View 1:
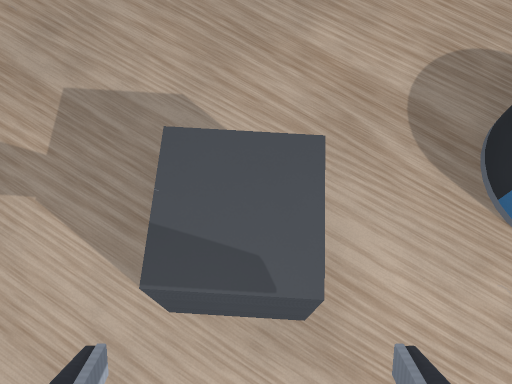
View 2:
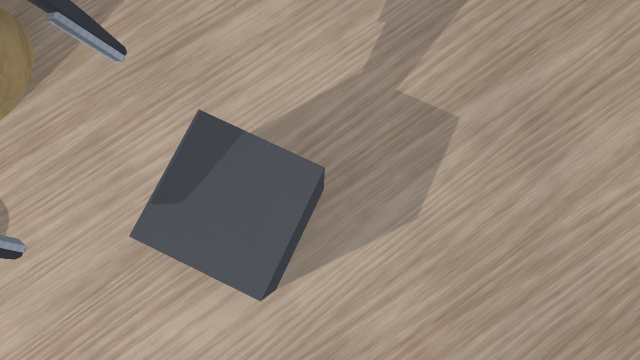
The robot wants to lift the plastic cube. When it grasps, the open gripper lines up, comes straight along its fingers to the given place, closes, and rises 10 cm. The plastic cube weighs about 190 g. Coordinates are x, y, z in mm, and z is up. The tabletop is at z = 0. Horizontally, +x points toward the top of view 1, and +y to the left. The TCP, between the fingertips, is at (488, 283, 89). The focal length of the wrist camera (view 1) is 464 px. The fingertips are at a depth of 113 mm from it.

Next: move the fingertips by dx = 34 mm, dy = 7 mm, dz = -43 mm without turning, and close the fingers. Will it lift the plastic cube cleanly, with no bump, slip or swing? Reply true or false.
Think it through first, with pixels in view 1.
Open fingertips: (134, 260) and (328, 260)
Their height above the table: 46 mm
Way in: clear.
The fingers overlap it by 19 mm from their tips.
Width at the pads: 59 mm
Once gripped, the pads press on it head-on.
Weight: about 190 g
Center of mass: (240, 231)
The pads can hold that.
Answer: true

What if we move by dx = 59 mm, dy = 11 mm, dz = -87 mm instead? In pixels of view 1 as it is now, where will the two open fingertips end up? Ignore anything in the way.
(153, 229) and (302, 229)

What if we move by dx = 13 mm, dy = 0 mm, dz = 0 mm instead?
(114, 303) and (387, 304)

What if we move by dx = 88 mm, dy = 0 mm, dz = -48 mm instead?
(167, 133) and (335, 134)

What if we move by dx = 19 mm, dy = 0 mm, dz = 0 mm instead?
(116, 280) and (384, 281)

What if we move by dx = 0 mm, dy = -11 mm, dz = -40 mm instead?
(176, 362) and (390, 363)

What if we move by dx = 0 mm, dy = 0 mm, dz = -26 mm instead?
(133, 361) and (367, 361)
